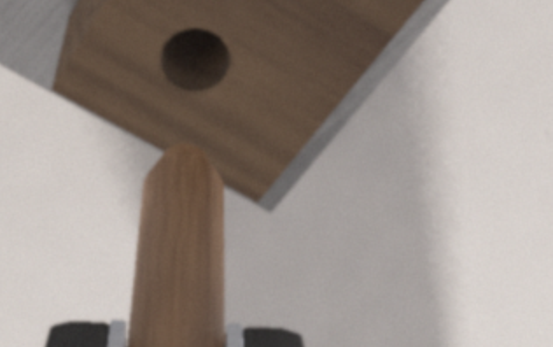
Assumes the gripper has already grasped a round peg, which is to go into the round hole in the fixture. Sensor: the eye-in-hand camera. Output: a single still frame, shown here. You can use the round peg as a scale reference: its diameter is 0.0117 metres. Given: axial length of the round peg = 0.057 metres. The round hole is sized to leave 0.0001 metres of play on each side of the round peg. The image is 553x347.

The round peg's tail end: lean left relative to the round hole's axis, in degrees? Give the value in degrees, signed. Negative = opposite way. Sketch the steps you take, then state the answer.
Tip at (184,164)
30 mm back along its center line: (178,293)
If it were straight, that would be at (180,293)
The difference has a component of 2.3 px left
At about 7.98 px/mm, that's 2.3 / 7.98 = 0.3 mm
Its tail end leans asin(0.3 / 30) = 1° that way, so its tip points right
Answer: 1
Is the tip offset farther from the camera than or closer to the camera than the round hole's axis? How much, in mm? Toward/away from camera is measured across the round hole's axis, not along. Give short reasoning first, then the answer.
Tip at (184,164), round hole at (195,61)
Gap along the axis ≈ 30.3 mm
Pushed straight in, it lands at (186,69)
Its miss has a component of 7.9 px farther from the camera
Scale that way ≈ 5.34 px/mm
Offset = 7.9 / 5.34 = 1.5 mm
Answer: 1.5 mm farther
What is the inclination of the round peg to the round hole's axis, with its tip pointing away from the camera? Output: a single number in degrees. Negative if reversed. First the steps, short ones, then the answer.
If it were straight, the round peg would be seen about 32° from end-on
It's seen about 32° from end-on
Its tail end leans 32 - 32 = 0°
Answer: 0
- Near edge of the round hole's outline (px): (196,29)
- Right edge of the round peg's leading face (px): (208,165)
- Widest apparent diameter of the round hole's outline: 70 px
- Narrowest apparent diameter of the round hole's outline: 63 px
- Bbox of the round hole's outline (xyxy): [160, 29, 230, 92]
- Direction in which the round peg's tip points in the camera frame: [0.03, -0.61, 0.79]
